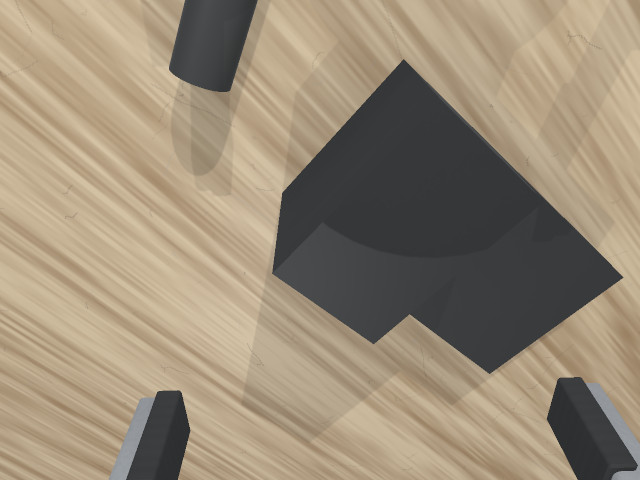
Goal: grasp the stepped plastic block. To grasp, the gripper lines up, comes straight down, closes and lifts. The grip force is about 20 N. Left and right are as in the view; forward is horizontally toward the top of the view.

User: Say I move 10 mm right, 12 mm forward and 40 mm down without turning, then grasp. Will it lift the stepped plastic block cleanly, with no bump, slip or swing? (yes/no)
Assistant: no

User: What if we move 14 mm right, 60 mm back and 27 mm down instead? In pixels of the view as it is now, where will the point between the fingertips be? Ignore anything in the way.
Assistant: [393, 466]

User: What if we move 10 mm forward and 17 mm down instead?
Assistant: [364, 326]

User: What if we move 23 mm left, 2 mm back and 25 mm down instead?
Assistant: [278, 342]

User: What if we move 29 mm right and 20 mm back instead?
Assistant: [477, 457]

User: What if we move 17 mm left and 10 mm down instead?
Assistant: [299, 374]

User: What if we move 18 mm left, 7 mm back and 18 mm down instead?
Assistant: [295, 372]
